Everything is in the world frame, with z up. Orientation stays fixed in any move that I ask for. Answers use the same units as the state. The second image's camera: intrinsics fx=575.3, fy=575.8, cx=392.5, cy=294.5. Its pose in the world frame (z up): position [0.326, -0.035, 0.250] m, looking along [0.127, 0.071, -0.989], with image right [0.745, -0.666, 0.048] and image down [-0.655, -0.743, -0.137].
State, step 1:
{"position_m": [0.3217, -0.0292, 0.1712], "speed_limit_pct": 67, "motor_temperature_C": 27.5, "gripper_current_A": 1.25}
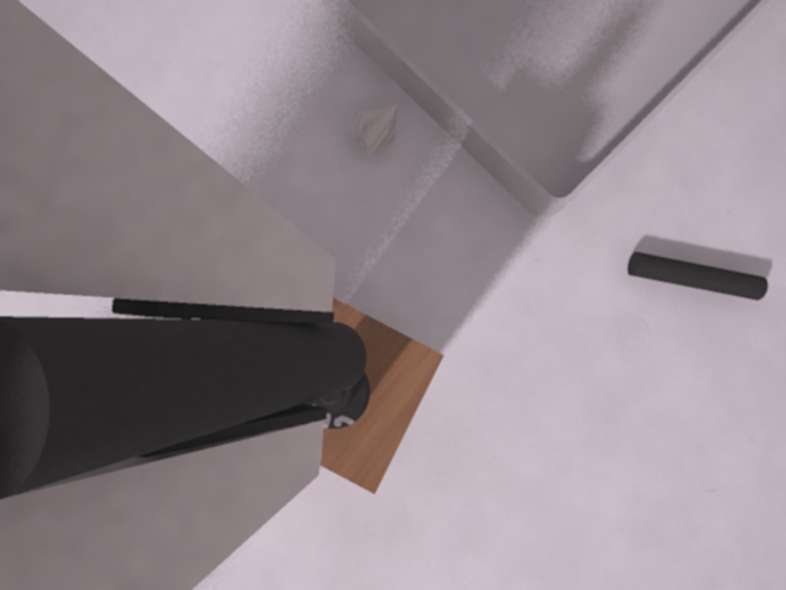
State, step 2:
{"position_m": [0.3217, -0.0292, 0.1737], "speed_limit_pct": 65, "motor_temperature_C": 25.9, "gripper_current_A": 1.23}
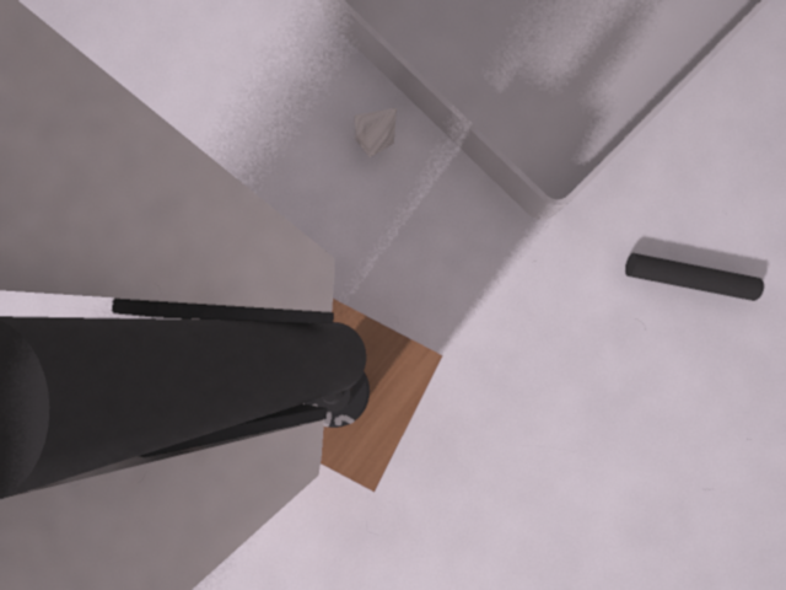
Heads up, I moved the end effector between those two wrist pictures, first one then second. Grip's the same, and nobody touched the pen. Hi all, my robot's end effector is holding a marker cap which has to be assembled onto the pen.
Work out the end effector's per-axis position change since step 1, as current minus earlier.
[0.0000, 0.0000, 0.0025]
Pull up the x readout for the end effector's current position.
0.3217
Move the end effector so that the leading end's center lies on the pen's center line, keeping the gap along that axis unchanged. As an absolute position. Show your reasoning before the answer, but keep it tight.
Now at [0.3217, -0.0292, 0.1737]
Move by [-0.0046, -0.0039, 0.0000]
x: 0.3217 - 0.0046 = 0.3171
y: -0.0292 - 0.0039 = -0.0331
z: 0.1737 + 0.0000 = 0.1737
Final answer: [0.3171, -0.0331, 0.1737]
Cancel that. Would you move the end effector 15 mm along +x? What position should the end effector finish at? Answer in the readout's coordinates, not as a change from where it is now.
[0.3367, -0.0292, 0.1737]
